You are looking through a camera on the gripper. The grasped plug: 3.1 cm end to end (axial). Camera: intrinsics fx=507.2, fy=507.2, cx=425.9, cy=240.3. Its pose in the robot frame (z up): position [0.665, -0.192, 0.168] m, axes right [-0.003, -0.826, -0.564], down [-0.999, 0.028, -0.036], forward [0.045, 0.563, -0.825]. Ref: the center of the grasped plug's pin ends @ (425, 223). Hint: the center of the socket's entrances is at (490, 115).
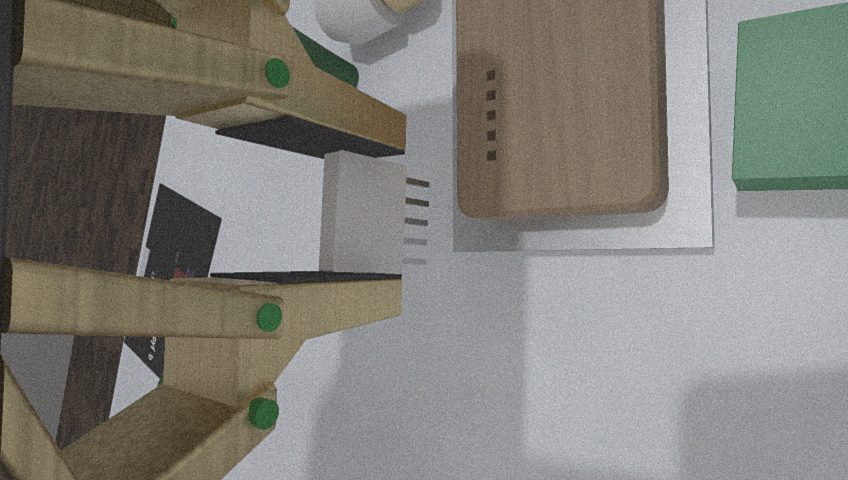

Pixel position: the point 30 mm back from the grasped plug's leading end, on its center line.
(332, 211)
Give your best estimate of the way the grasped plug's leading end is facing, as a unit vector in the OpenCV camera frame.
[0.69, 0.06, 0.72]
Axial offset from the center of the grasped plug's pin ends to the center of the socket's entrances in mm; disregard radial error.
2.1 mm
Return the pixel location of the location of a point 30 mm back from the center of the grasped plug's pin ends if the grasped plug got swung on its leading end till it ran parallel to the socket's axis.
(347, 214)
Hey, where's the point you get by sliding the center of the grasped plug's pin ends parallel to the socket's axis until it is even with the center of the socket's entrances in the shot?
(430, 223)
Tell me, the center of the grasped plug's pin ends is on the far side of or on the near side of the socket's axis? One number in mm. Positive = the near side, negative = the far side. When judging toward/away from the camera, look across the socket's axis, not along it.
-8.2
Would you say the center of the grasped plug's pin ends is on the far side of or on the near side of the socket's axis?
far side
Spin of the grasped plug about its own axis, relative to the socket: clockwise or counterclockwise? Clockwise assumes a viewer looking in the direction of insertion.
clockwise
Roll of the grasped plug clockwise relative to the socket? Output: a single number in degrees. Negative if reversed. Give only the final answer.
1.9
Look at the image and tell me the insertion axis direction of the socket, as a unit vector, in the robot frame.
[0.00, 0.00, -1.00]
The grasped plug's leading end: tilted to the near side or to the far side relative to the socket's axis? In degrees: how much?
near side, 9.1°
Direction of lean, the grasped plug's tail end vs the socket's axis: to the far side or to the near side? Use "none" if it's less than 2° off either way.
far side
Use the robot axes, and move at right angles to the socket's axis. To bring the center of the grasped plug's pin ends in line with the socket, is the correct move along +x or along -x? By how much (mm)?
+x, 26.4 mm
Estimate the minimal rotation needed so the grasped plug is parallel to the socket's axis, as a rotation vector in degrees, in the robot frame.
[9, -2, 0]
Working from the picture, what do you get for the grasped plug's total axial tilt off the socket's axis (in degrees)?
9.2°
